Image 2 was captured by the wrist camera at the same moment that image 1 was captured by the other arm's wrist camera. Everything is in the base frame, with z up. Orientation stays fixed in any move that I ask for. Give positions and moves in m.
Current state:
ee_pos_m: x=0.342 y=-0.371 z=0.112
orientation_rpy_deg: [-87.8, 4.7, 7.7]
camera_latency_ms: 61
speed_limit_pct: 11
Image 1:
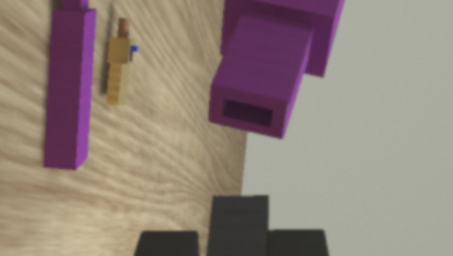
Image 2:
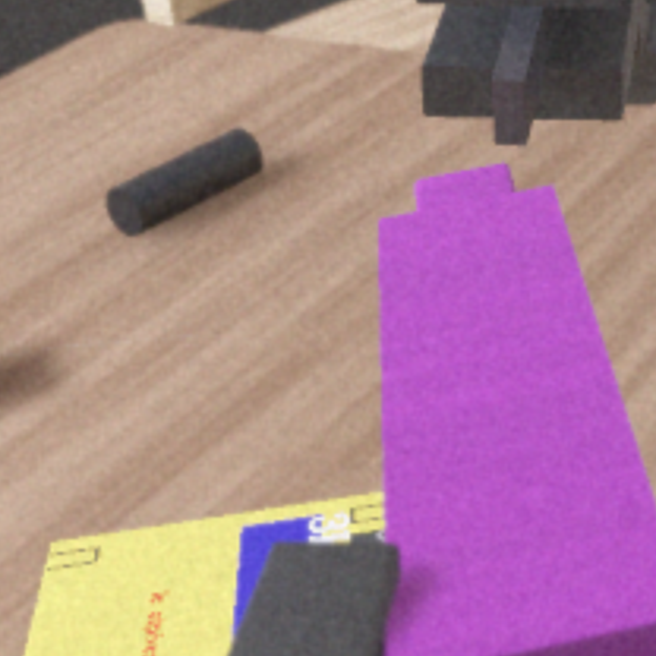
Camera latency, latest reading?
61 ms
